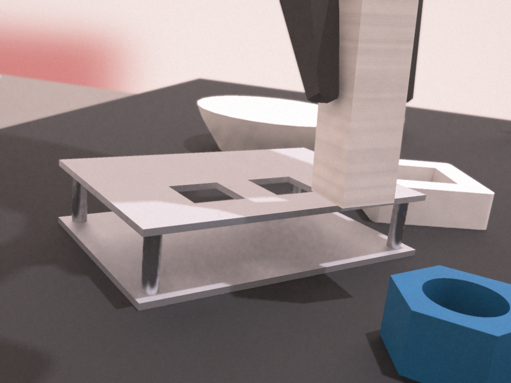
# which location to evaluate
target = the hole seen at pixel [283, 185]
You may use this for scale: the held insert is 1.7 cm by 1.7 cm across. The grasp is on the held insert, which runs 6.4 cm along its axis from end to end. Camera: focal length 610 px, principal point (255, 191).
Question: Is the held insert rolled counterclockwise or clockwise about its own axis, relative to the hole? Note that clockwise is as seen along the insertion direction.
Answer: Clockwise
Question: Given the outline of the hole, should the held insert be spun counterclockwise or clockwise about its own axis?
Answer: Counterclockwise
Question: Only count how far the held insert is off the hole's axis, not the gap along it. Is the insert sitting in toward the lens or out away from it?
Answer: in
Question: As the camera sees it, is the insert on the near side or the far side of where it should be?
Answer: the near side
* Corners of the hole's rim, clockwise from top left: (247, 179), (288, 176), (320, 191), (277, 195)
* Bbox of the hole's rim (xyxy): [247, 176, 320, 195]
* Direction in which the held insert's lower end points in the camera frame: [-0.05, 0.95, 0.29]
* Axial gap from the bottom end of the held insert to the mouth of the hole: 6.8 mm
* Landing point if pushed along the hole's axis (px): (348, 218)
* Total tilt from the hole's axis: 3°
